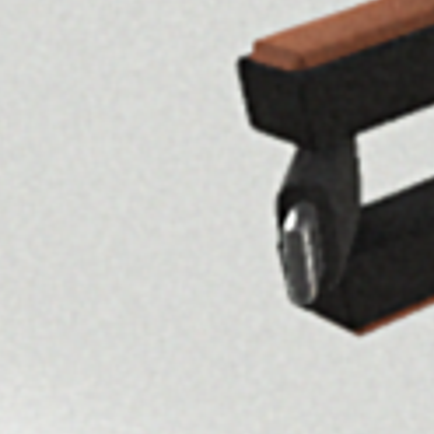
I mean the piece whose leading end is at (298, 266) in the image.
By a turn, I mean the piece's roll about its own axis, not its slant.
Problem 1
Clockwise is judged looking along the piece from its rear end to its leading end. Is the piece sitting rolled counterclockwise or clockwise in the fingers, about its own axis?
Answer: Counterclockwise
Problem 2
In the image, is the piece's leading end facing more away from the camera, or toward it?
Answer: Toward
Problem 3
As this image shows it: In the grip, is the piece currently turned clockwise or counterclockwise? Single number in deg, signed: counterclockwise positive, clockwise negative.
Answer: -5
